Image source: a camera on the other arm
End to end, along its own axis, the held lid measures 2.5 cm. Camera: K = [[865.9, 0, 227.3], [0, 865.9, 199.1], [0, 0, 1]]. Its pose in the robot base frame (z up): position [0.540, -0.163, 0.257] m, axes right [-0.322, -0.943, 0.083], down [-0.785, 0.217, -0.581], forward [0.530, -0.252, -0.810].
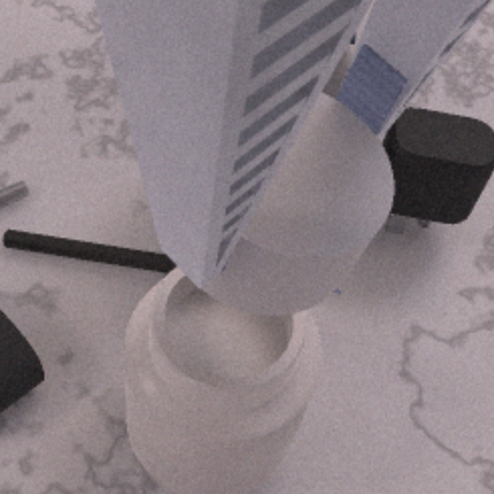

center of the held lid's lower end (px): (259,228)
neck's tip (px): (229,317)
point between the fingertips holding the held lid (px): (277,191)
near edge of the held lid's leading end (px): (244,312)
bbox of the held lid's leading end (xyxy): [165, 150, 351, 316]
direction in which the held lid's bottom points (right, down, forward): [-0.23, 0.54, 0.81]
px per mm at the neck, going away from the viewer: 3.5
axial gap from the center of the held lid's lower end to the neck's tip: 34.4 mm
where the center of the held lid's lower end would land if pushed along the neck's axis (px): (244,302)
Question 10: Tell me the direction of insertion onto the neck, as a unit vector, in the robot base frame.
[0.00, 0.00, -1.00]
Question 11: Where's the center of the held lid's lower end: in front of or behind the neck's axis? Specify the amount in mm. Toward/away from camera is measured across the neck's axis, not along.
behind, 4.8 mm
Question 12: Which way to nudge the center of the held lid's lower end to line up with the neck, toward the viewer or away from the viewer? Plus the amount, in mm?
toward, 4.8 mm
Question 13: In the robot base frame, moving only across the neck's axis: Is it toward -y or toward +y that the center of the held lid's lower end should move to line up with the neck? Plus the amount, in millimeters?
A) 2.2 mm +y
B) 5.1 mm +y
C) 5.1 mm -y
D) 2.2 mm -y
B
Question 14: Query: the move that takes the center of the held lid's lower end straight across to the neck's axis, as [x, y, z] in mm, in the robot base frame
[-2.7, 5.1, 0.0]
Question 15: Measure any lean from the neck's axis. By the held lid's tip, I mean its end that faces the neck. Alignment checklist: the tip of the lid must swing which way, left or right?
right
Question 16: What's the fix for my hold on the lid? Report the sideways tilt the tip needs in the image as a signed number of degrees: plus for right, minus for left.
9°
